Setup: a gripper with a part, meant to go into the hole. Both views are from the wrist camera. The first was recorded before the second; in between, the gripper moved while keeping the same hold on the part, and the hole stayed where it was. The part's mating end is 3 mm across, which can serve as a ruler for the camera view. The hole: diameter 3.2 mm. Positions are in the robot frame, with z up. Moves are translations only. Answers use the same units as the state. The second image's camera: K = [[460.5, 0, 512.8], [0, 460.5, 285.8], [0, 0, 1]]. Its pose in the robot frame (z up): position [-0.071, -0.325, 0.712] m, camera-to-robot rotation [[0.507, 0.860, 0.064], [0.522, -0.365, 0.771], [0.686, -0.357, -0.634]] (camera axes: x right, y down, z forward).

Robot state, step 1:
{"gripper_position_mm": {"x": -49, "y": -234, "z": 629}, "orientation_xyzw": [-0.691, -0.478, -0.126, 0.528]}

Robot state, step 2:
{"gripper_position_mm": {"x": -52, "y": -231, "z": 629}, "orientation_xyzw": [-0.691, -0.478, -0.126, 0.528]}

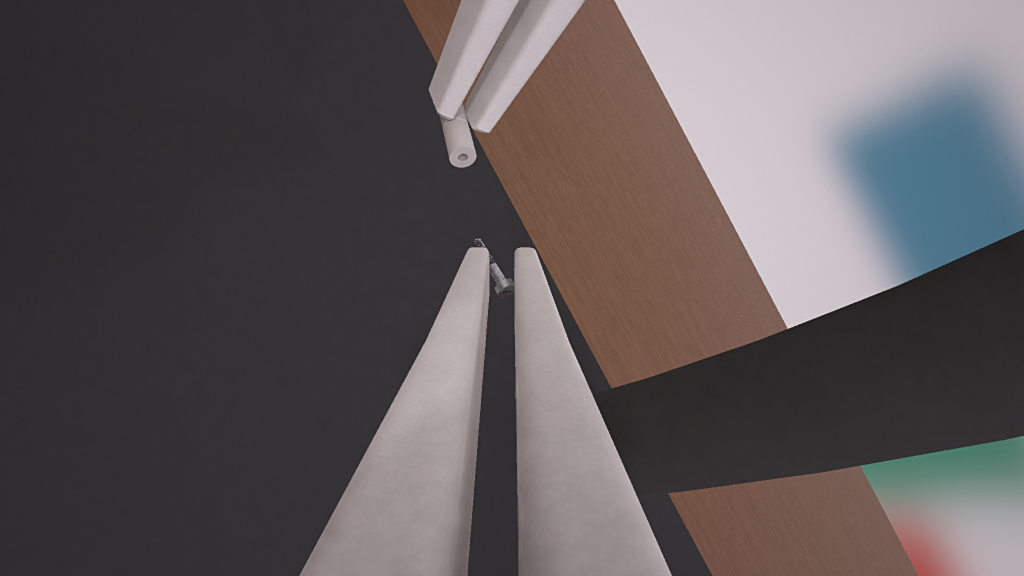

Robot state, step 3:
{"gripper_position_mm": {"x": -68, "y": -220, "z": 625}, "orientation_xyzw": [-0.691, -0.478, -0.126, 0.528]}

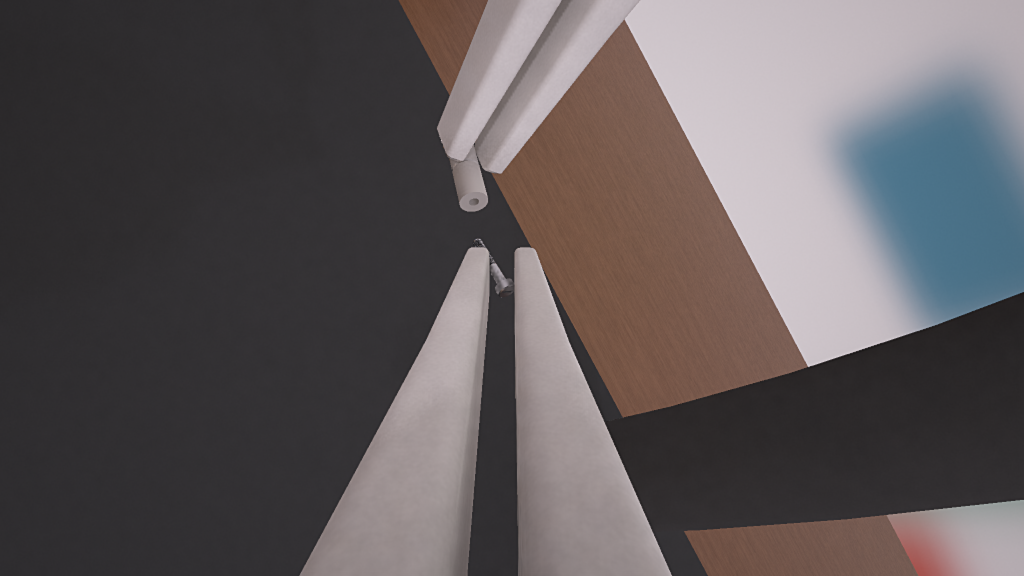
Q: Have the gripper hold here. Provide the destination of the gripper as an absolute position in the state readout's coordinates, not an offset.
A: {"x": -68, "y": -220, "z": 625}
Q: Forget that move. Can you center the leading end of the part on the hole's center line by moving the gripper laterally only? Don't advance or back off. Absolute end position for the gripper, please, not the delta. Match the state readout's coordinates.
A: {"x": -70, "y": -222, "z": 630}
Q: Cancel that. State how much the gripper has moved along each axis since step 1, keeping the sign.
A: {"x": -19, "y": 14, "z": -4}
